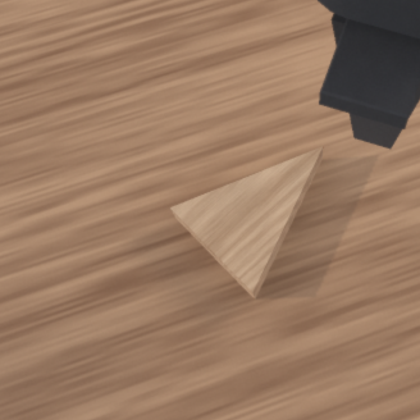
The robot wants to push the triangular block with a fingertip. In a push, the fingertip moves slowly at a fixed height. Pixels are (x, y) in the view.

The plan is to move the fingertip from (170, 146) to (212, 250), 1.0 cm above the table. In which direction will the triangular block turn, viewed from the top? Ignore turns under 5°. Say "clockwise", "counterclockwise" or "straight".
counterclockwise
